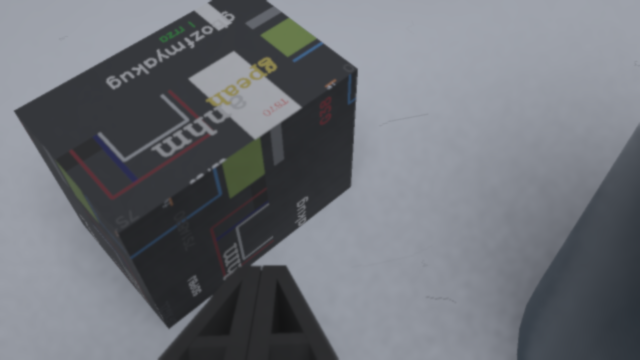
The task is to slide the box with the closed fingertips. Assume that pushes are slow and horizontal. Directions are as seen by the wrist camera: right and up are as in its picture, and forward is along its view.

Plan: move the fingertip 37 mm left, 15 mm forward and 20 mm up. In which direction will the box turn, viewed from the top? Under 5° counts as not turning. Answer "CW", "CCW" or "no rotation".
CW
